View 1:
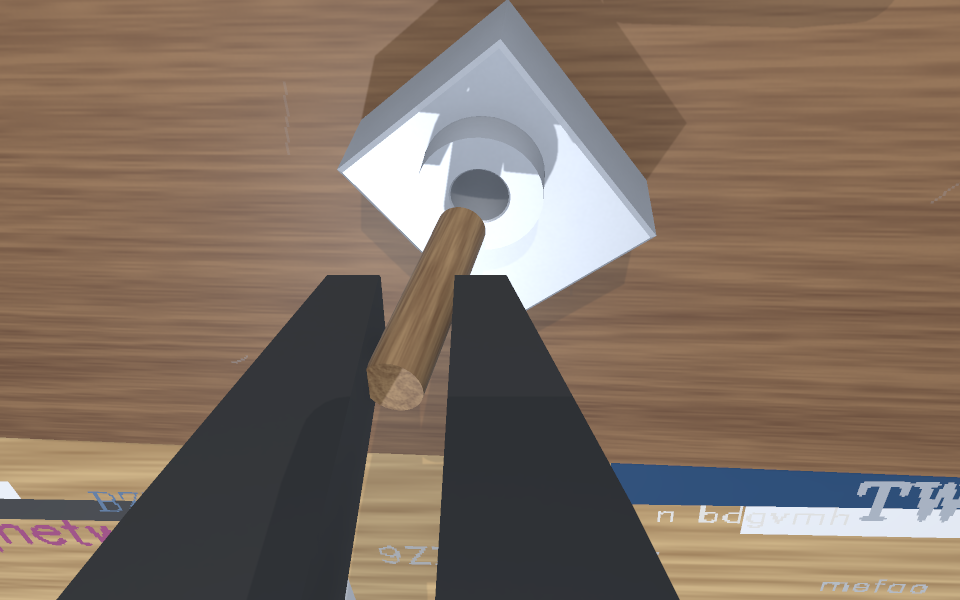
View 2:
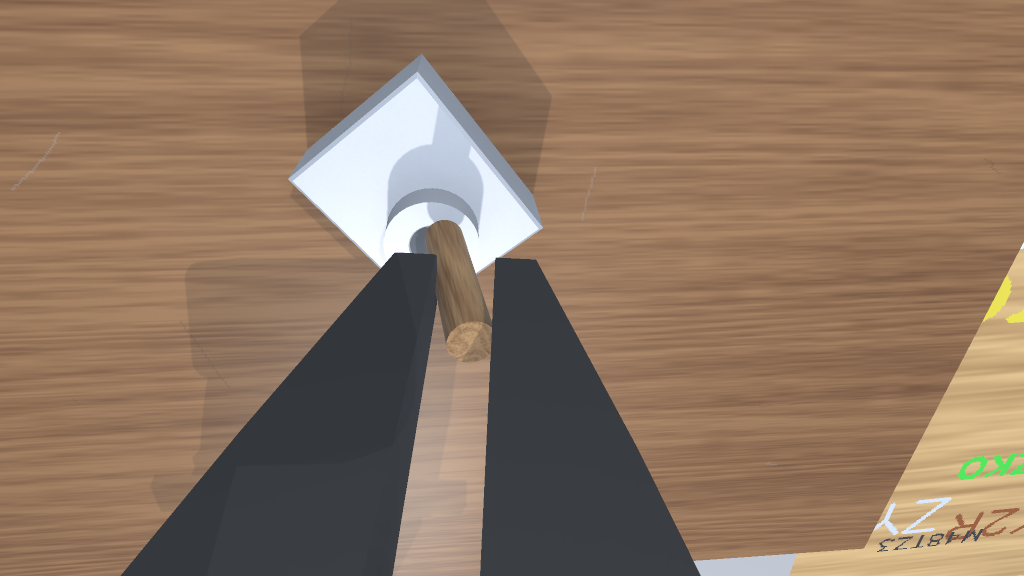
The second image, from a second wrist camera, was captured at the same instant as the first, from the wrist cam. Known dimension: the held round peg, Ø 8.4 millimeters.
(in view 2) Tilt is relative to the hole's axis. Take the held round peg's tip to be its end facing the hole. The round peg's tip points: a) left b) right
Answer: a

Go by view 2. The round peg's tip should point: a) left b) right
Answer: b

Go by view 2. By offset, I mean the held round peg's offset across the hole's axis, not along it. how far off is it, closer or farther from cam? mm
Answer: closer, 4.3 mm

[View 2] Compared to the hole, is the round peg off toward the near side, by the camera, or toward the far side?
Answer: Toward the near side, 4.3 mm.
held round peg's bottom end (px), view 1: (461, 228)
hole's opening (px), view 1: (479, 196)
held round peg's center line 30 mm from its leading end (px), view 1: (411, 343)
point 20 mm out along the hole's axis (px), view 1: (467, 265)
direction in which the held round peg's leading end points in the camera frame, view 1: [0.21, -0.61, 0.76]
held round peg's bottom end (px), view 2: (443, 237)
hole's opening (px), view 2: (431, 246)
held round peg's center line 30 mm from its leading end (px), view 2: (463, 312)
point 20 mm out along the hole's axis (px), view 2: (429, 292)
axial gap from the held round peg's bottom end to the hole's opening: 0.36 cm
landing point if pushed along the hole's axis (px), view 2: (444, 230)
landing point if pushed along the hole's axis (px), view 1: (463, 217)
